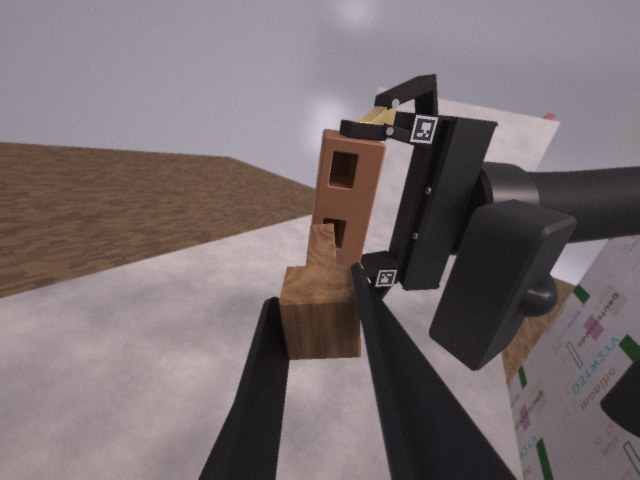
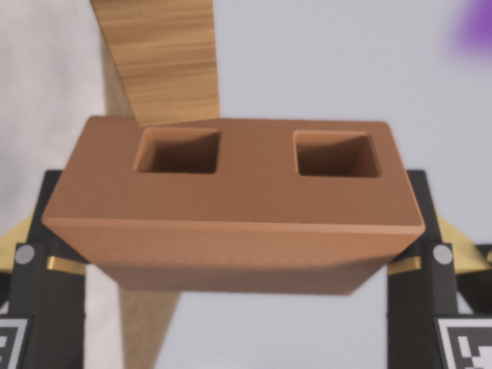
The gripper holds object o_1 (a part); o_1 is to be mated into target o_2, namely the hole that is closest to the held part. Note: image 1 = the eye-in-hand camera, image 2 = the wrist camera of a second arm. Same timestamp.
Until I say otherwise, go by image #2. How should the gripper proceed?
Roll the part 11° clockwise, as seen from its tail end. Move the part 3 mm to the left and 6 mm nearer to the camera. Then push it straight in.
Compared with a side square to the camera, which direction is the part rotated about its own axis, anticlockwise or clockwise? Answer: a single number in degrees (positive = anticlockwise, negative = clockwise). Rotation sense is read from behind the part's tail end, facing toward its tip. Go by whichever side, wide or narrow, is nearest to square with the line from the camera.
-5
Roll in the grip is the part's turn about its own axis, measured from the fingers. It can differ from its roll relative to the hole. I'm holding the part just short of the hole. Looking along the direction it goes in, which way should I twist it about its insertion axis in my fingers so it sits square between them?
Counterclockwise
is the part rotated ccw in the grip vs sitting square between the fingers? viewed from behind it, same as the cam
no
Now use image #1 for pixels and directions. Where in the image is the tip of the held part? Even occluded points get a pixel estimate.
[322, 238]
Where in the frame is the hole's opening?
[332, 234]
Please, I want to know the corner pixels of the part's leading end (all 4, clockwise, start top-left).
[312, 225], [331, 224], [333, 250], [314, 251]
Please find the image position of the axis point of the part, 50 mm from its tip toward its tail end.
[322, 282]
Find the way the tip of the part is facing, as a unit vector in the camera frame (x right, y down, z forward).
[0.01, -0.42, 0.91]
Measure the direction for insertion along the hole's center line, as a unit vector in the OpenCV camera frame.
[0.00, -0.43, 0.90]
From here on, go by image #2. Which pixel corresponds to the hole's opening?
[179, 149]
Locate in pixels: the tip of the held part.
[178, 106]
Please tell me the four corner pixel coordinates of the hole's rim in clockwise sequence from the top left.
[146, 128], [219, 130], [215, 172], [134, 170]
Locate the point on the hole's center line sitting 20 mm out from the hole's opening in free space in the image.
[162, 88]
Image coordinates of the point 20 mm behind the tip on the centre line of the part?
[162, 29]
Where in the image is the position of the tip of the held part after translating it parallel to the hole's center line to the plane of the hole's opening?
[184, 131]
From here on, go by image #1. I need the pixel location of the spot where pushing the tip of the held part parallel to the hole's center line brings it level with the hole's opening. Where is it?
[322, 232]
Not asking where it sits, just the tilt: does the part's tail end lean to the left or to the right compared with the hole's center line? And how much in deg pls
left, 1°
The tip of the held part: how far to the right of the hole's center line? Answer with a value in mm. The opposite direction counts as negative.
-6
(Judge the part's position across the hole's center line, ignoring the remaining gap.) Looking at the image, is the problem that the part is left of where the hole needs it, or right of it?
It's left of it.
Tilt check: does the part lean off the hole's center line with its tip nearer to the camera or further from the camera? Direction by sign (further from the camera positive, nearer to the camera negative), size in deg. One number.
1
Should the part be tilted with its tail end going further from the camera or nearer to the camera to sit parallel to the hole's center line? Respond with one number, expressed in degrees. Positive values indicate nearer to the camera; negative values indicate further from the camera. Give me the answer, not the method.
-1
